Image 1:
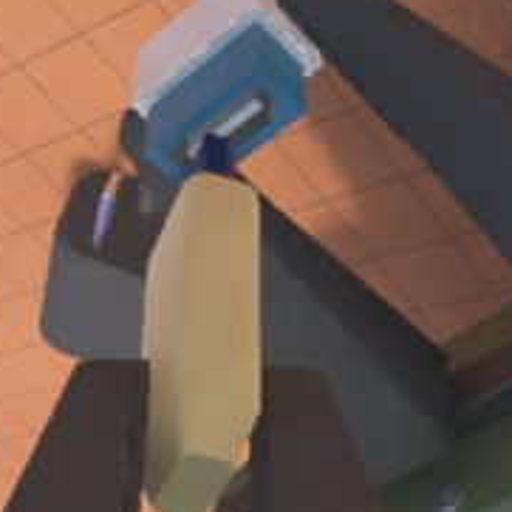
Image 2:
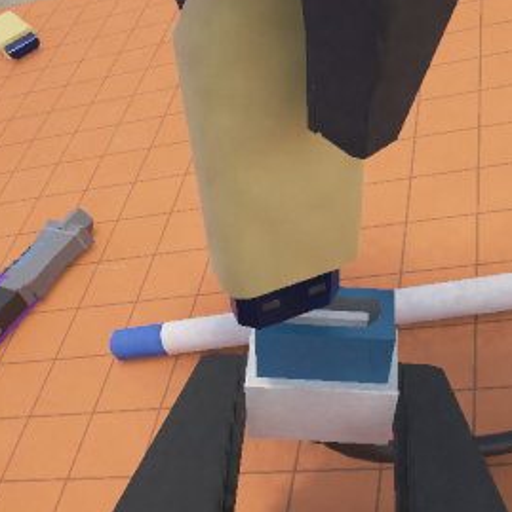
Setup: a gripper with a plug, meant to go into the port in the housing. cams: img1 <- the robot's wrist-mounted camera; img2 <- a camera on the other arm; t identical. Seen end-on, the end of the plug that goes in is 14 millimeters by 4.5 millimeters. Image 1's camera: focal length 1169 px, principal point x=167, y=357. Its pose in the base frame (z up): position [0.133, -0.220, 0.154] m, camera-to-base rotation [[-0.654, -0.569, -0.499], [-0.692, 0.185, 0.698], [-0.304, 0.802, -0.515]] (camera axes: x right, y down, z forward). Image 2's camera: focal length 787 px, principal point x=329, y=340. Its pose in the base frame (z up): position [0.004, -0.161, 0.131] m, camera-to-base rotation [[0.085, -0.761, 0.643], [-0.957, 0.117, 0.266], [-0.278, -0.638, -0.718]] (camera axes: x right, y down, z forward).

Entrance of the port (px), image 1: x=223, y=134
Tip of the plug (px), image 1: x=203, y=179
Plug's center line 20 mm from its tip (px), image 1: x=199, y=298
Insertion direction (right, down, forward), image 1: [0.04, -0.71, 0.70]
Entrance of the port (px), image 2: x=326, y=310
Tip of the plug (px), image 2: x=288, y=305
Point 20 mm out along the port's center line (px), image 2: x=334, y=195
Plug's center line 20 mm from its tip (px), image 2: x=282, y=190
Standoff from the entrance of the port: 0.26 cm
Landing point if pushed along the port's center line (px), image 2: x=288, y=318
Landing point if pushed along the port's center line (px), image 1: x=204, y=166
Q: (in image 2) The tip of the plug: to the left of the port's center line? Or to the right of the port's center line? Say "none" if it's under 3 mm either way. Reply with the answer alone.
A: Left
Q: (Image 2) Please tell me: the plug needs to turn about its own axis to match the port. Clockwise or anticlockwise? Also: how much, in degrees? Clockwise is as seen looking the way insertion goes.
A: 27° clockwise
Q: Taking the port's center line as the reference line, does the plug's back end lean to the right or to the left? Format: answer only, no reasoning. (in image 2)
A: Left
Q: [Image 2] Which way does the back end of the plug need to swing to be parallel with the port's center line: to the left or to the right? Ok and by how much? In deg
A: 2° right
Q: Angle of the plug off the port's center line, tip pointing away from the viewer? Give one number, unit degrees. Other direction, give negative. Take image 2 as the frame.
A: 2
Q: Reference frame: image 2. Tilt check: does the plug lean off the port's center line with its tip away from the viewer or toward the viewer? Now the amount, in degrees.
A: 2° away
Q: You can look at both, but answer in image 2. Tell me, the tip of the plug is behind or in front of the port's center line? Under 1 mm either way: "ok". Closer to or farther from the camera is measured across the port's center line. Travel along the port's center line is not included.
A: In front
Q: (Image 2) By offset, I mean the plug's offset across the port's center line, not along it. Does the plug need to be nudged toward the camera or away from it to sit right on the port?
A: Away from it
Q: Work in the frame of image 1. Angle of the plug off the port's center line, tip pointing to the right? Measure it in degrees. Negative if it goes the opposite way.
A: 0
